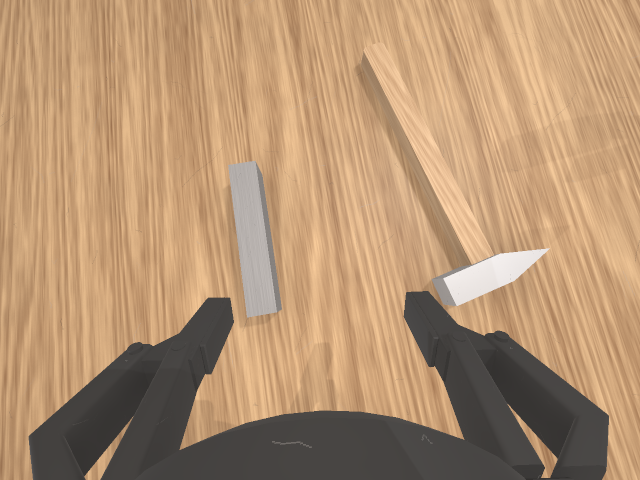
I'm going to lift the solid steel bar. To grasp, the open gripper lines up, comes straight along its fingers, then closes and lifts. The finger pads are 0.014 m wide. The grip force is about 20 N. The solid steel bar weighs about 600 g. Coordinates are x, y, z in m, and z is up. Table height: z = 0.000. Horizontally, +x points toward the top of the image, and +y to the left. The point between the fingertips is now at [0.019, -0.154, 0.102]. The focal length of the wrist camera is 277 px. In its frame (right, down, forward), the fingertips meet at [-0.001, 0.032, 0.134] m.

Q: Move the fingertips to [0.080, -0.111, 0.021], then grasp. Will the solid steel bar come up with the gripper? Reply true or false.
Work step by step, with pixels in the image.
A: Open fingertips: [213, 223] and [316, 220]
Their height above the table: 0.021 m
Way in: clear.
The fingers overlap it by 0.013 m from their tips.
Width at the pads: 0.022 m
Once gripped, the pads press on it head-on.
Weight: about 600 g
Center of mass: [255, 238]
The pads can hold that.
Answer: true
